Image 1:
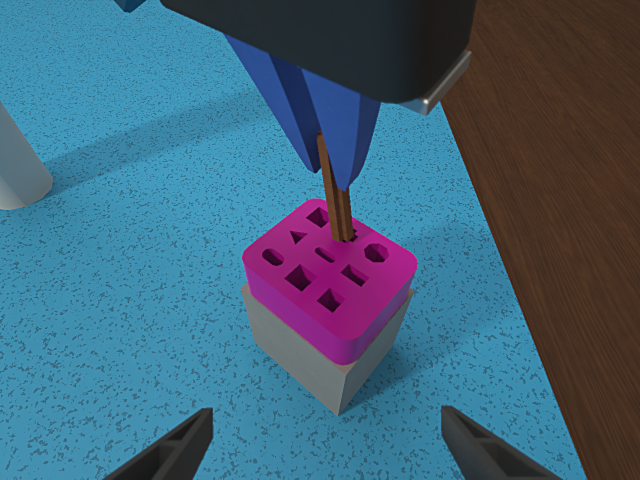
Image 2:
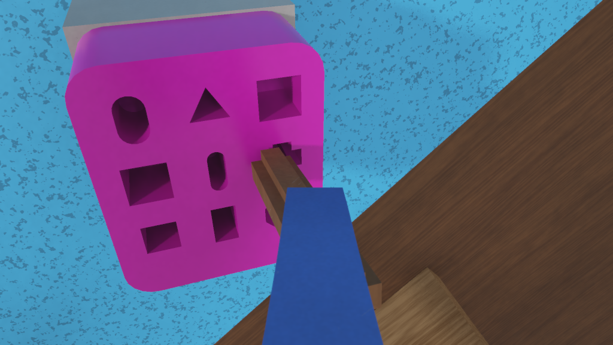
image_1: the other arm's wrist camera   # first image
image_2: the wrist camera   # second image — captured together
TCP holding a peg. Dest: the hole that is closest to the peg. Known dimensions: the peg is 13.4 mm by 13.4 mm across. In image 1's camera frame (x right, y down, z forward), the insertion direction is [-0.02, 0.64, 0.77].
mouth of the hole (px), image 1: (347, 234)
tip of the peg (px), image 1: (342, 234)
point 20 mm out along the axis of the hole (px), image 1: (349, 213)
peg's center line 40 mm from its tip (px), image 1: (336, 183)
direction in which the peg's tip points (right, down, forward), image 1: [0.13, 0.71, 0.69]
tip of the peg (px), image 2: (271, 167)
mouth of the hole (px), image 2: (282, 159)
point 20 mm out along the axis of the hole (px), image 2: (299, 193)
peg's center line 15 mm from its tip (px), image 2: (282, 185)
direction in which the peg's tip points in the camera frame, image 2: [-0.29, -0.39, 0.88]
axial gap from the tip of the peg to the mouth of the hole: 3.7 mm
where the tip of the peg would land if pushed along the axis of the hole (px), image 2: (268, 161)
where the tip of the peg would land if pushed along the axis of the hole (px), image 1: (342, 238)
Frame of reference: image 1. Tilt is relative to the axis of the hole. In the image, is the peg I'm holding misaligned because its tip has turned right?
Yes
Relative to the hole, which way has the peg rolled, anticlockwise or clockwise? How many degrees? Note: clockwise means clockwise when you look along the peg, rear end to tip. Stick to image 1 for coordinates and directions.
0°
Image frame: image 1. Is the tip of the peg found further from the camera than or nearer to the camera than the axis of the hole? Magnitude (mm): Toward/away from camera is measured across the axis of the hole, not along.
nearer, 3.9 mm
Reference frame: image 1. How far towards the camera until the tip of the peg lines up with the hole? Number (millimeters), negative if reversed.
-3.9
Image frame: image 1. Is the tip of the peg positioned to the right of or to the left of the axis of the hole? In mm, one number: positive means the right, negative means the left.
-3.1
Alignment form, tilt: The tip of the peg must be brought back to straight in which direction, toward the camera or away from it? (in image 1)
The tip must be brought back 5° away from the camera.
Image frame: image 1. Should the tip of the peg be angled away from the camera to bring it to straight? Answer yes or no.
yes
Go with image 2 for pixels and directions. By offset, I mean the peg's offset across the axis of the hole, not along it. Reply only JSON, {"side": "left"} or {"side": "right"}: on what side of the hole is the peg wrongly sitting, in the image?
{"side": "left"}
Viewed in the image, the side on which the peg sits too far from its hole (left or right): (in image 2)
Left
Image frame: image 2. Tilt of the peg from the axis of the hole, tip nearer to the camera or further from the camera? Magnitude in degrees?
further, 10°
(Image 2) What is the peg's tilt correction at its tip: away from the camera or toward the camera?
The tip needs 10° toward the camera.
